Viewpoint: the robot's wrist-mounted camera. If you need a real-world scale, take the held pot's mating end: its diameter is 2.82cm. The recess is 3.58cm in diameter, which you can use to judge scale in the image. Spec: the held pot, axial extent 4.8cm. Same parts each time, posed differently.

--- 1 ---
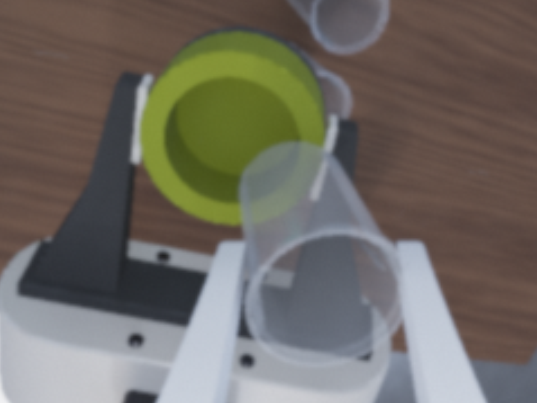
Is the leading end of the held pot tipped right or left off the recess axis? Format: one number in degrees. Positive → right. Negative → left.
-12

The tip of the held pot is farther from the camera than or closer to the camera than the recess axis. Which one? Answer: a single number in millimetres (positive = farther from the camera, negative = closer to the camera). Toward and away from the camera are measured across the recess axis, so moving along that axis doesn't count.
8

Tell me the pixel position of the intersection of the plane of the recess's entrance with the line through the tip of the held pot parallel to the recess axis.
(293, 182)

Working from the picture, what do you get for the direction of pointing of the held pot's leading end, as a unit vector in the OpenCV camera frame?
[-0.20, -0.48, 0.85]

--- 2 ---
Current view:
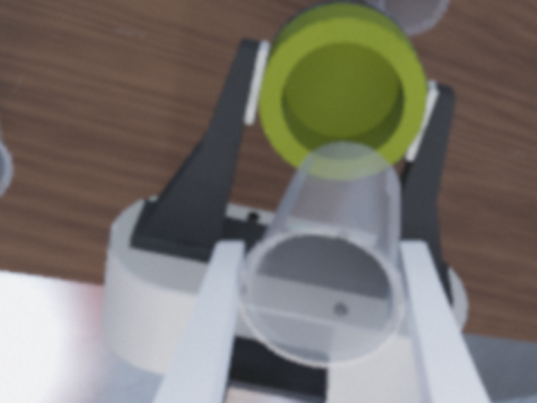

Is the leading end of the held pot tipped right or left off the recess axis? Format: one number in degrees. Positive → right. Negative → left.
9

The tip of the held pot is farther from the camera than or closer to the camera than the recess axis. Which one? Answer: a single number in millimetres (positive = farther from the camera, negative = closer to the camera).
15

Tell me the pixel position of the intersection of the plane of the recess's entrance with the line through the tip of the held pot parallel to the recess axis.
(343, 151)

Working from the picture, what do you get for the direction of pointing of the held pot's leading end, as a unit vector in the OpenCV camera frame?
[0.15, -0.48, 0.87]

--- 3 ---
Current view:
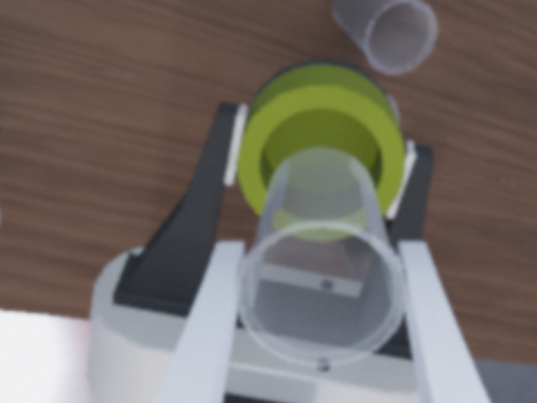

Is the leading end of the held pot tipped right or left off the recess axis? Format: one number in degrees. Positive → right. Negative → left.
0

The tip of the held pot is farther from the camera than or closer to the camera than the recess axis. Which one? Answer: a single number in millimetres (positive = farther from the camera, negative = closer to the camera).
0

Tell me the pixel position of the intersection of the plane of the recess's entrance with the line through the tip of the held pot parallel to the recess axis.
(321, 167)

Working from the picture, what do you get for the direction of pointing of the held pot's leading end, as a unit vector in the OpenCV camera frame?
[0.00, -0.43, 0.91]

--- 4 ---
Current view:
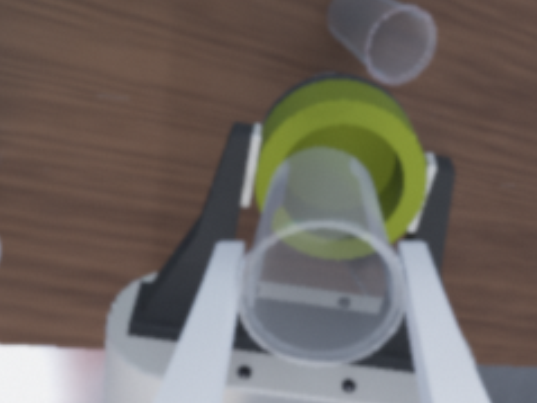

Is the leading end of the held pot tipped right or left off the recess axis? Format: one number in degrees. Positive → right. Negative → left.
3

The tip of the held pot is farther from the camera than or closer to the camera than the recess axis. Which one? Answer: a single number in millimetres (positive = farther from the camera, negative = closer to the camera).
-3

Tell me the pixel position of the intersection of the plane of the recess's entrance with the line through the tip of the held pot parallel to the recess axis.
(319, 178)

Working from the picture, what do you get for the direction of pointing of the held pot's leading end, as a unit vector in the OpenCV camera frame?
[0.00, -0.43, 0.91]

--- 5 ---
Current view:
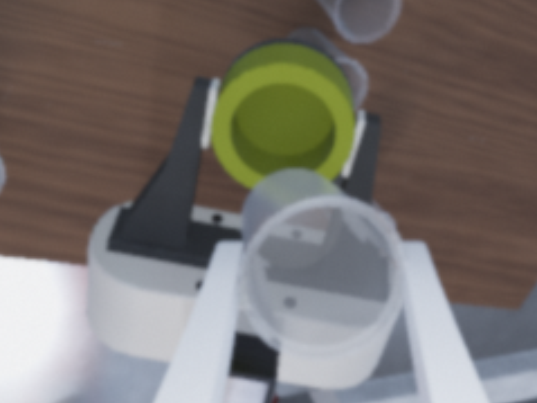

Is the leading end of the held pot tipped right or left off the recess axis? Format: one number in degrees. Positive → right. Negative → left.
-8

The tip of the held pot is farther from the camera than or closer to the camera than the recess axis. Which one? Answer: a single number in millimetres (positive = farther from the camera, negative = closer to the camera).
-2

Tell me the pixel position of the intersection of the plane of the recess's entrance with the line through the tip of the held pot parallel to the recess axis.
(299, 129)

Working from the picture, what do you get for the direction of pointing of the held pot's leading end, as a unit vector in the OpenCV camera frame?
[-0.17, -0.22, 0.96]
